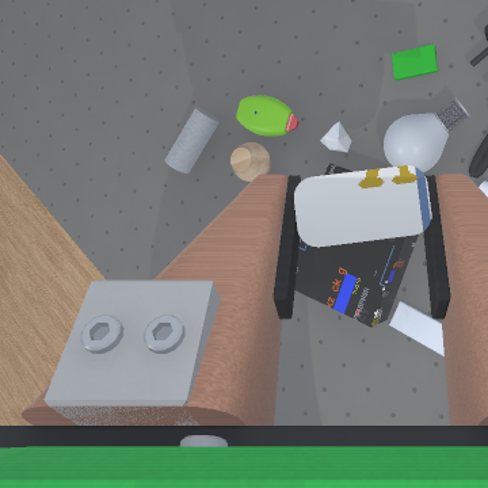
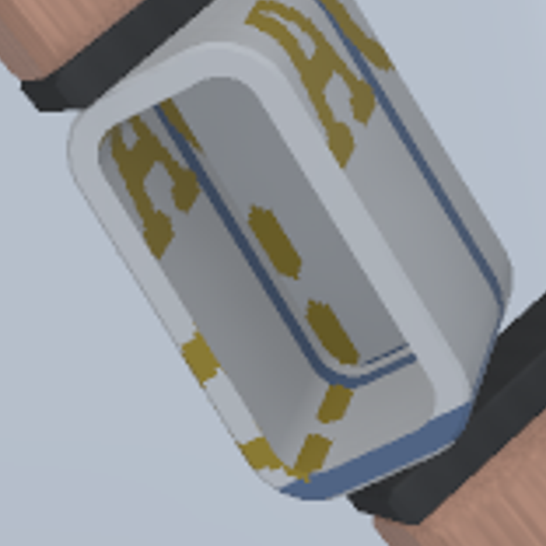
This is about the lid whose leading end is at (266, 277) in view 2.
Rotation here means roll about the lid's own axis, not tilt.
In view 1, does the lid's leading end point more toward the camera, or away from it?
Away

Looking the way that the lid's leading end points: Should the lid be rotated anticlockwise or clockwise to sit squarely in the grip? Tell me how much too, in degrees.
7 deg clockwise

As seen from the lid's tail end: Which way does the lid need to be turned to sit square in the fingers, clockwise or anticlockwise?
Clockwise

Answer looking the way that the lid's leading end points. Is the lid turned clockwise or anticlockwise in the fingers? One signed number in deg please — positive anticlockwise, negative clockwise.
7
